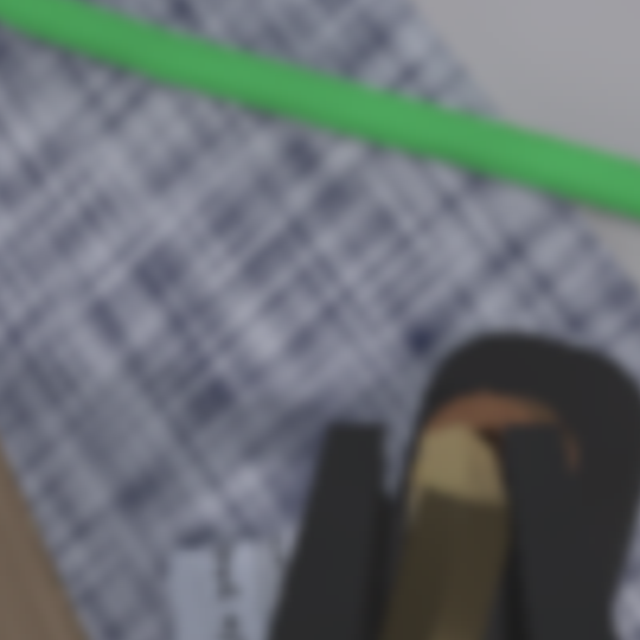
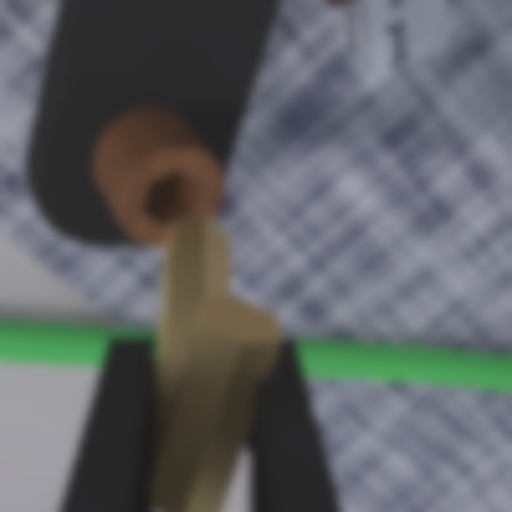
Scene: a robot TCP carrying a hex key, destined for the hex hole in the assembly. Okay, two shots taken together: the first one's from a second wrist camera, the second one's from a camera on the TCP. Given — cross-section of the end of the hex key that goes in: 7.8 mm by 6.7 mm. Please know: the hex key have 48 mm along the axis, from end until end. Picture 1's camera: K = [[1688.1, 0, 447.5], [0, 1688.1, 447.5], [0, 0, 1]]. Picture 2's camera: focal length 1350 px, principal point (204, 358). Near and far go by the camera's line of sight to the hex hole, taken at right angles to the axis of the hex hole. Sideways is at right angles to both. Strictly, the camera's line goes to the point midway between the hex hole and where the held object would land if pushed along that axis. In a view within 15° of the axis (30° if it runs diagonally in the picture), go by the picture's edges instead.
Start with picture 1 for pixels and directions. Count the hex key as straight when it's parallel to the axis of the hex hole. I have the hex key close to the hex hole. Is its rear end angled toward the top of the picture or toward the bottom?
Bottom
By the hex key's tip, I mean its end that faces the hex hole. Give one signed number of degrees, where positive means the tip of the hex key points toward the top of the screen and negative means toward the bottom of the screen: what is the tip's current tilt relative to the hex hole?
7
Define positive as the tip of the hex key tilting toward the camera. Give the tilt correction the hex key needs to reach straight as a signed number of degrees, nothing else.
19
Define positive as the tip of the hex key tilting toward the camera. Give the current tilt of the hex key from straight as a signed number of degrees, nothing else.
-19
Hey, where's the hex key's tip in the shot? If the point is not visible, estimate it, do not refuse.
(453, 463)
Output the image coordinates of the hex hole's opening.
(482, 462)
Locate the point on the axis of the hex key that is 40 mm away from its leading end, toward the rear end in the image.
(454, 535)
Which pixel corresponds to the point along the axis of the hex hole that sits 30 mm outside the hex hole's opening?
(369, 466)
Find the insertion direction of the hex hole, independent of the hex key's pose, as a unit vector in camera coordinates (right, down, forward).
[0.33, 0.00, 0.94]
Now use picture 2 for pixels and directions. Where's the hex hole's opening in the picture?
(171, 199)
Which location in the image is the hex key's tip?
(196, 240)
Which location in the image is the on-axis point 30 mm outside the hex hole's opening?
(262, 344)
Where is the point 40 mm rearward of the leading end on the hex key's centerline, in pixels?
(193, 440)
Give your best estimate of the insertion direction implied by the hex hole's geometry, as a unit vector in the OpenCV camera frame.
[-0.33, -0.59, 0.74]
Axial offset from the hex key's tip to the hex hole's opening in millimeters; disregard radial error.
9.2 mm
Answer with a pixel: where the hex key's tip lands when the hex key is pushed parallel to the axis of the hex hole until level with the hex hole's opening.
(170, 199)
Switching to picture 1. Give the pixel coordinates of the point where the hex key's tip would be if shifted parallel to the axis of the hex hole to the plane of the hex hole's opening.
(483, 462)
